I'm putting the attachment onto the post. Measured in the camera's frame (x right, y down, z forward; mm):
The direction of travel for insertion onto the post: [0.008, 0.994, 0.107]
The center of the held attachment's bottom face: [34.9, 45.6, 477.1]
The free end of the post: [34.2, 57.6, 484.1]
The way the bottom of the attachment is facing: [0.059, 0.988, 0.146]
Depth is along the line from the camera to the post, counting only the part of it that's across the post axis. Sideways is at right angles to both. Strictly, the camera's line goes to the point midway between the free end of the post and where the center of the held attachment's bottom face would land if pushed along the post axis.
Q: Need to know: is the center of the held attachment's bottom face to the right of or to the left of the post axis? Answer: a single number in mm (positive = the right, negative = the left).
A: 1.2
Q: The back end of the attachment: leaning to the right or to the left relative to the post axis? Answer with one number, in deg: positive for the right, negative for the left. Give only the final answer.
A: -3
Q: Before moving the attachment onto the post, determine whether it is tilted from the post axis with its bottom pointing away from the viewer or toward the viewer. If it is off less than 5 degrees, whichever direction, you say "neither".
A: neither
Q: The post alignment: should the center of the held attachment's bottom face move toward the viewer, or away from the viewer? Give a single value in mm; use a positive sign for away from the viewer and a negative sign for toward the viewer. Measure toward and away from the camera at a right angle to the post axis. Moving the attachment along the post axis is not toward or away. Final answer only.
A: 5.6
